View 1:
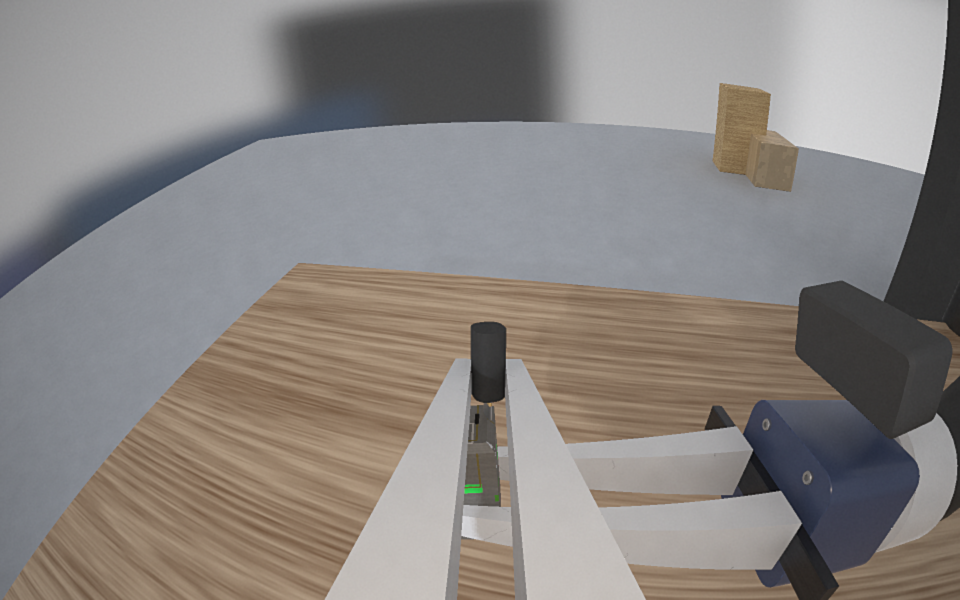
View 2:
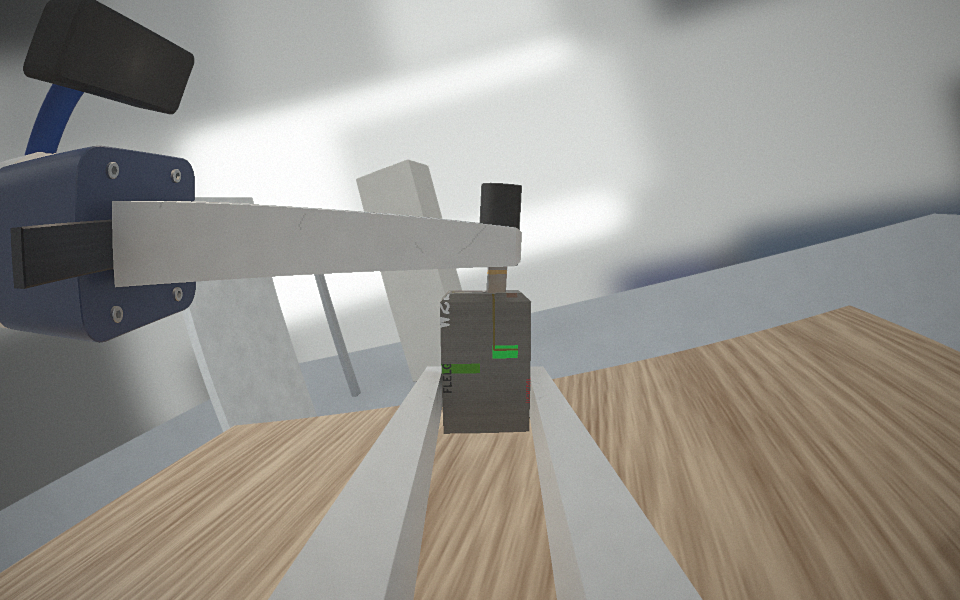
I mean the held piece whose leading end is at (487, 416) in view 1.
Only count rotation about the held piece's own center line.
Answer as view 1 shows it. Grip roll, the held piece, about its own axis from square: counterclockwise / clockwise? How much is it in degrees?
19° counterclockwise

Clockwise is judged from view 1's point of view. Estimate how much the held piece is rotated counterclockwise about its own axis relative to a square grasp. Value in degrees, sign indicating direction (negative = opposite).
19

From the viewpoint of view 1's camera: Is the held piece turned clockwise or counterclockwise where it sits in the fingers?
counterclockwise

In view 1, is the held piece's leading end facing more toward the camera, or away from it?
away
